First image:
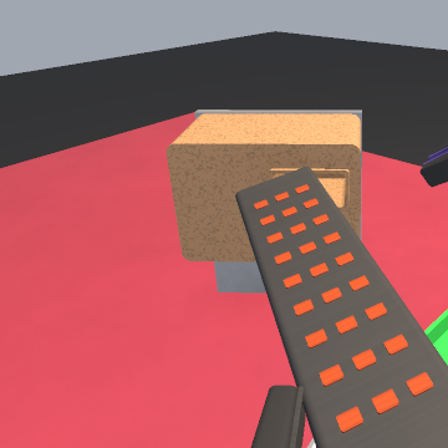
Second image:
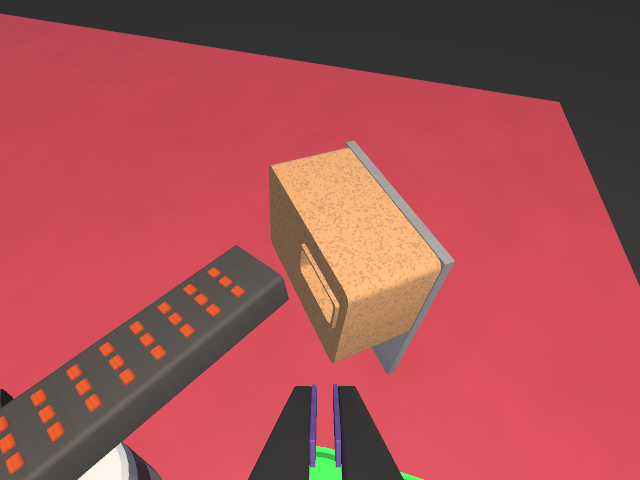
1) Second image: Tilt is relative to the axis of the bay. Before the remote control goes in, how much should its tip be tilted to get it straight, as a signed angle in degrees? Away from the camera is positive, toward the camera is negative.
-10.5°

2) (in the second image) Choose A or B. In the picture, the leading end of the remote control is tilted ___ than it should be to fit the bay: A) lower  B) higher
B

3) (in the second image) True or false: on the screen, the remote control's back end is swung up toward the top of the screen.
False

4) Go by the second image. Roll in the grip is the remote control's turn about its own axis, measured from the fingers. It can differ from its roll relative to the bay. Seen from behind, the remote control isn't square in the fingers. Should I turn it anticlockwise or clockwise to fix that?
clockwise

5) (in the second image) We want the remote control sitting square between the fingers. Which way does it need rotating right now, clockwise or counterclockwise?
It needs rotating clockwise, by 11.8°.

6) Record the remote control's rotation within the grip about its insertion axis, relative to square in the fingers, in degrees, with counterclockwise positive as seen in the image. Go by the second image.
+11.8°

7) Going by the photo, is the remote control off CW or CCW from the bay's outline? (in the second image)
It's off 12.5° CCW.

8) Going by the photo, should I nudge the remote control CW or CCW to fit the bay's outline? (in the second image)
Nudge it 12.5° CW.

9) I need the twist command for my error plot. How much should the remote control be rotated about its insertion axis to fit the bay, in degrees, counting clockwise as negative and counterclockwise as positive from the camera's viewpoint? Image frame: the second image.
-12.5°

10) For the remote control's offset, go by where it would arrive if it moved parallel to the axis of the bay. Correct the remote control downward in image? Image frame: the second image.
Yes

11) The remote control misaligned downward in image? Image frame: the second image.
No
